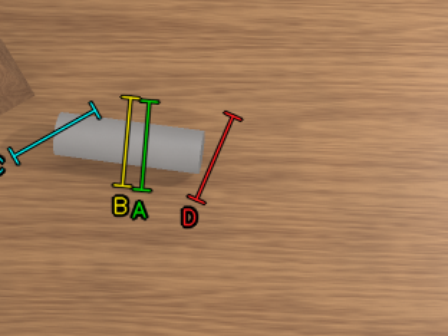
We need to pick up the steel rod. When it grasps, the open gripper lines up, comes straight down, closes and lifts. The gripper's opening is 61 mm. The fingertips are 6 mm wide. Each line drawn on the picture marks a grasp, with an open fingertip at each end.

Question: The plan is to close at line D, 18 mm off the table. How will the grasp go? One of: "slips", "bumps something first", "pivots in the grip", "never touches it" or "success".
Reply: never touches it
